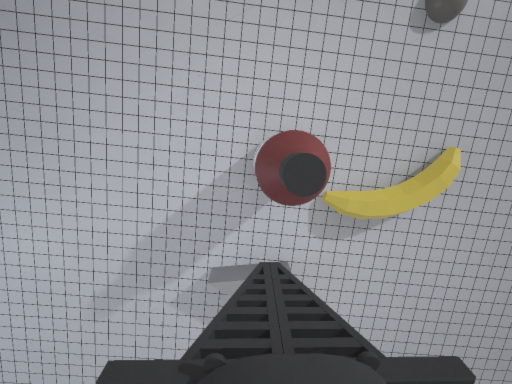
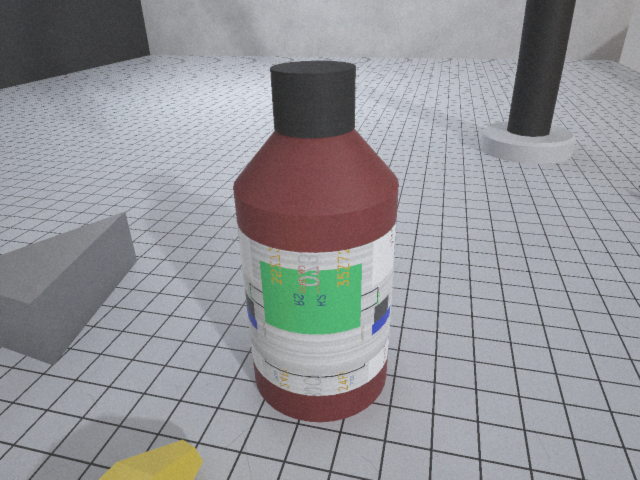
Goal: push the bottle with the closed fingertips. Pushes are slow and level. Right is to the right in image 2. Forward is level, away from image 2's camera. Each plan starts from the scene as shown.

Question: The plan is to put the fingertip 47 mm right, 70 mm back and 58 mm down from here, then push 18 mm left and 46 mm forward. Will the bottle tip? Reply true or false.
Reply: true

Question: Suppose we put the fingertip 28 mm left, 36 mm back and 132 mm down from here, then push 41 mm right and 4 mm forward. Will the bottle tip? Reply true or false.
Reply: false

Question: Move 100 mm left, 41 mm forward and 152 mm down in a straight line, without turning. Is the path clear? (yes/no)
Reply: no
